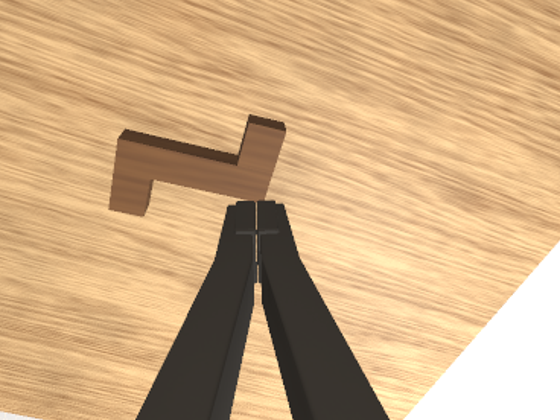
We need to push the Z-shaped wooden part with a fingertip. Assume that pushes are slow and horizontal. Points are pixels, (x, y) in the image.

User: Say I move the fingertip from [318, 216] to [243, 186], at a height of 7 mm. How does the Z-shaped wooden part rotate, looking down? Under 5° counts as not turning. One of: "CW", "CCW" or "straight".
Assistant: straight
